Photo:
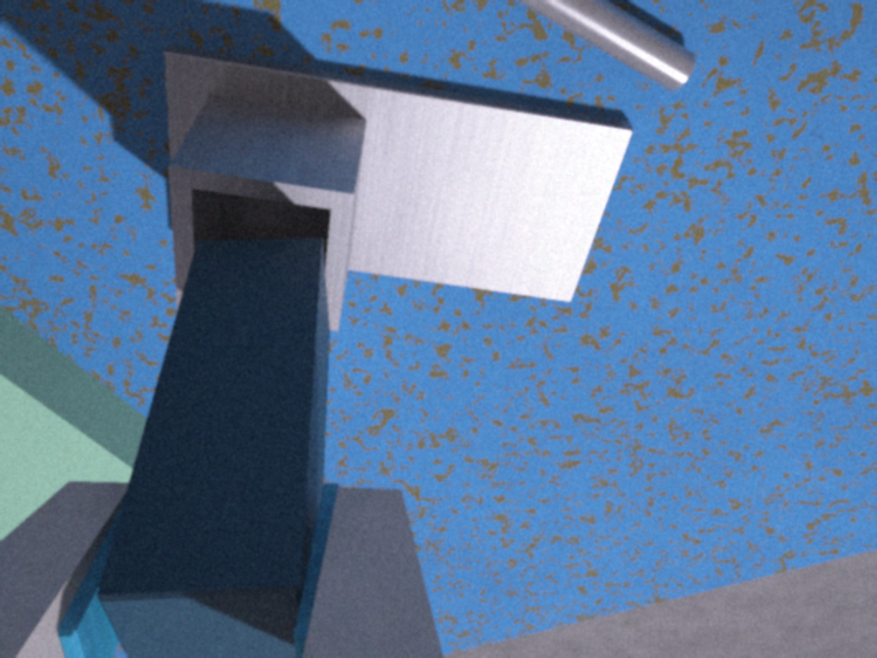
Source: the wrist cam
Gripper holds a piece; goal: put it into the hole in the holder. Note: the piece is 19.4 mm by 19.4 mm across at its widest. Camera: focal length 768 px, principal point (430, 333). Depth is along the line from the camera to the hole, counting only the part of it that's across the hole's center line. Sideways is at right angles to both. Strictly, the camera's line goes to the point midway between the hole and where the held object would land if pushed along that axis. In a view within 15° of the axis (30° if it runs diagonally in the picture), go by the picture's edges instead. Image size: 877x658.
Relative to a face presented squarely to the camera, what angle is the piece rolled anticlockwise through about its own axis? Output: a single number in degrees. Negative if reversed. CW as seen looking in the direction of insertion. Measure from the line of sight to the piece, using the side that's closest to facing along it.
+13
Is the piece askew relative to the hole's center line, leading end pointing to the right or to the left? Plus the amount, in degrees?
5° left
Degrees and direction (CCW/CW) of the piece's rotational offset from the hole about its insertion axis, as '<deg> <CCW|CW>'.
8 CCW
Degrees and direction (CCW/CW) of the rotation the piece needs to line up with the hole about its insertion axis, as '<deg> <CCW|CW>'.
8 CW
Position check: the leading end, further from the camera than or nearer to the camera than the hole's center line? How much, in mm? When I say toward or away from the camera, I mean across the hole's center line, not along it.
4.0 mm further
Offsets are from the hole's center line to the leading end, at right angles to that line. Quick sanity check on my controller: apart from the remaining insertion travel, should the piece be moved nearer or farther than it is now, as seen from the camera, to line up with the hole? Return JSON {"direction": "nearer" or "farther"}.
{"direction": "nearer"}
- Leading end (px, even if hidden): (267, 286)
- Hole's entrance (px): (260, 255)
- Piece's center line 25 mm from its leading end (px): (251, 394)
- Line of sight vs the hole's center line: 37°
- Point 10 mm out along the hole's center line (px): (248, 292)
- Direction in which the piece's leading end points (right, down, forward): [-0.07, -0.65, 0.75]
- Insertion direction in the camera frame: [0.01, -0.65, 0.76]
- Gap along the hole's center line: 2.3 mm
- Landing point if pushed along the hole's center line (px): (270, 278)
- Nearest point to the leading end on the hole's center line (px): (257, 263)
